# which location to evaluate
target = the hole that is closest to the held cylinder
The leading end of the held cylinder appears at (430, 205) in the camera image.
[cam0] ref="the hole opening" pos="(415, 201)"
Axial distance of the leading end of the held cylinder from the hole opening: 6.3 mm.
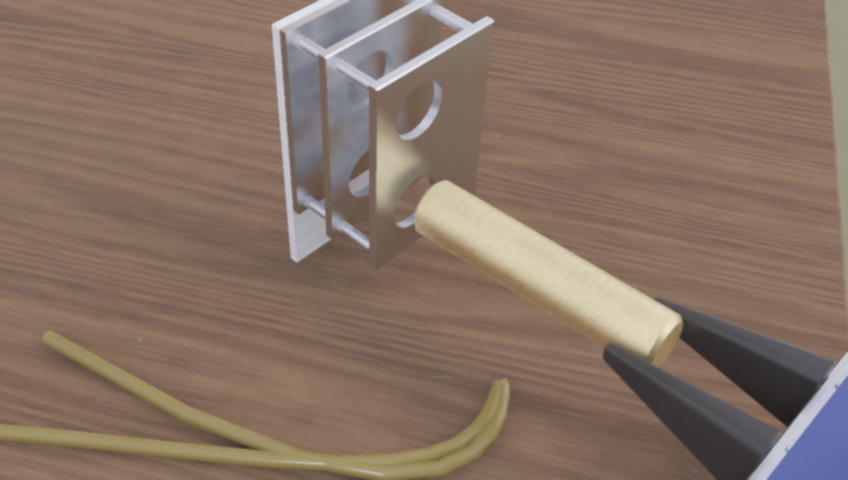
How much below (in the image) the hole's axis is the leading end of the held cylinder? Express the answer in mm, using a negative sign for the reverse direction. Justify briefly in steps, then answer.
Tip at (430, 205), hole at (415, 201)
Gap along the axis ≈ 6.3 mm
Pushed straight in, it lands at (419, 197)
Its miss has a component of 5.7 px up in the image
Scale that way ≈ 2.35 px/mm
Offset = 5.7 / 2.35 = 2.4 mm
Final answer: -2.4
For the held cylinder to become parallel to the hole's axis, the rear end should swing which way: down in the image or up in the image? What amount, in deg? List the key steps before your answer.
Tip at (430, 205)
50 mm back along its center line: (525, 261)
If it were straight, that would be at (521, 266)
The difference has a component of 5.9 px up in the image
At about 2.5 px/mm, that's 5.9 / 2.5 = 2.4 mm
Its rear end leans asin(2.4 / 50) = 3° that way, so its tip points down in the image
Final answer: Down, 3°
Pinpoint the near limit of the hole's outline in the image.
(402, 193)
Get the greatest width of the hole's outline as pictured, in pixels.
60 px
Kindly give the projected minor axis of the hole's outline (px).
29 px
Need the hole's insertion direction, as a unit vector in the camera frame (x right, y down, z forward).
[-0.73, -0.51, 0.46]
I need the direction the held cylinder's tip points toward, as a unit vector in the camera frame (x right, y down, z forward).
[-0.75, -0.47, 0.46]
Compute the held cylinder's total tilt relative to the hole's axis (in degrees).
3°
